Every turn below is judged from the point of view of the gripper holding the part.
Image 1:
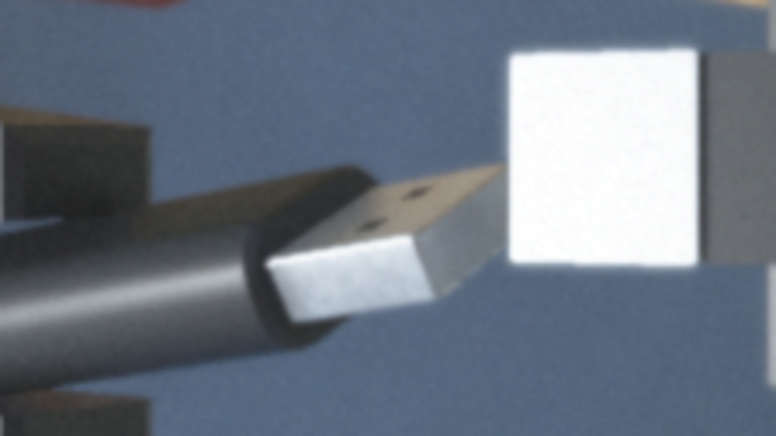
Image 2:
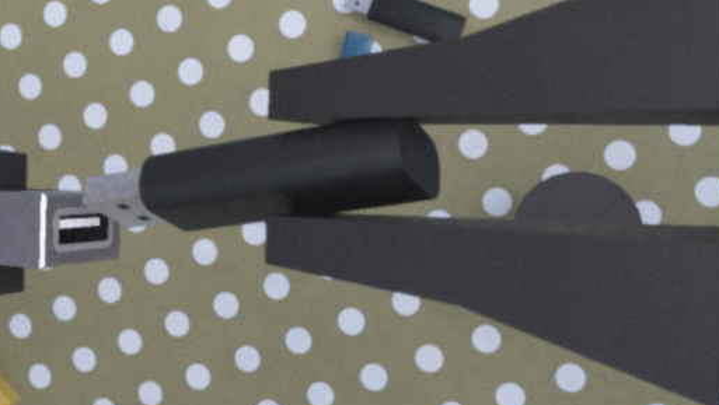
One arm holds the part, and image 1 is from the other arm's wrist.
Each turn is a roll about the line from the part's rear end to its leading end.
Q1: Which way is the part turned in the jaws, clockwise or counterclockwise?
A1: clockwise

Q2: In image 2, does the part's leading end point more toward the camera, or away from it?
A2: away
